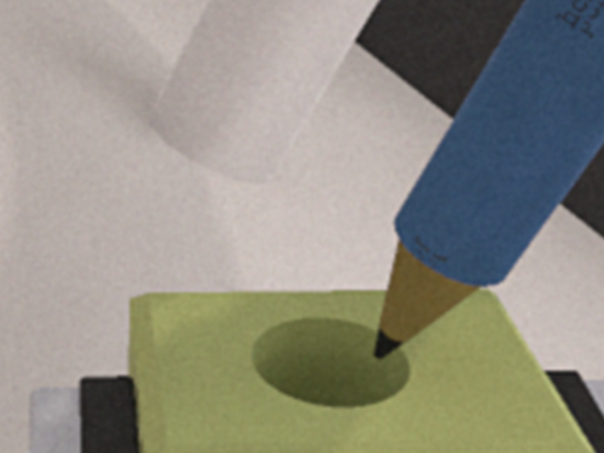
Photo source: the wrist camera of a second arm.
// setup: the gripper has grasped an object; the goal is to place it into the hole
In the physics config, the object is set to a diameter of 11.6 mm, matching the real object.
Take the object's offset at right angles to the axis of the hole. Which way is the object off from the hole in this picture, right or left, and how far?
Right, 4.7 mm

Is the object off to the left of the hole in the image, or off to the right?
It's off to the right.

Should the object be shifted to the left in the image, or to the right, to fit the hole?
It should be shifted to the left.

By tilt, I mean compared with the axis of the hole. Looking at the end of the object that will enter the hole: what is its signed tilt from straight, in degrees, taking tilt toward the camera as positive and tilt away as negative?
-2°

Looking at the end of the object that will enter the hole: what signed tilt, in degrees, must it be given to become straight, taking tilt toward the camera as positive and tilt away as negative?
2°

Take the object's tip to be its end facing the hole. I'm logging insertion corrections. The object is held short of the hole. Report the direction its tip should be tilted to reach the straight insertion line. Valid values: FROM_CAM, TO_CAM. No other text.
TO_CAM

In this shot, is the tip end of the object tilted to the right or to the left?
It's tilted to the left.

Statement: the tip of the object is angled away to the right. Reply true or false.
false

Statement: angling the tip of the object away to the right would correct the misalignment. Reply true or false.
true
